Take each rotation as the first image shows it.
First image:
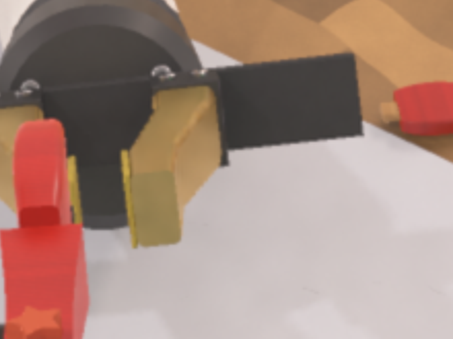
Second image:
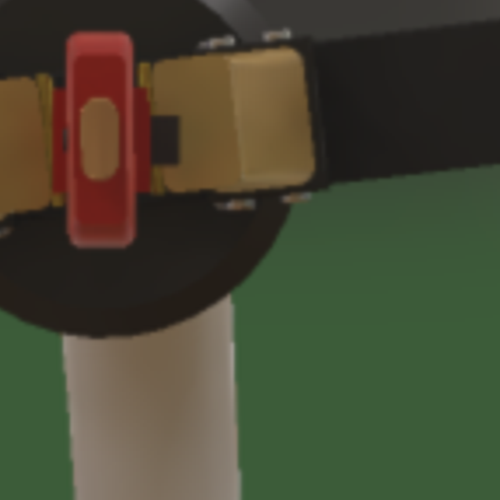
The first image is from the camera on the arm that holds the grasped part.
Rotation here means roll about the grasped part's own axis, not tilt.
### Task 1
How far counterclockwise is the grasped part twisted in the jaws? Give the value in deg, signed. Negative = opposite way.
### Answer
6
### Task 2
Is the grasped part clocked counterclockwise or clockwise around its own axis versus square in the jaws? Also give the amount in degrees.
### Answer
counterclockwise, 6°
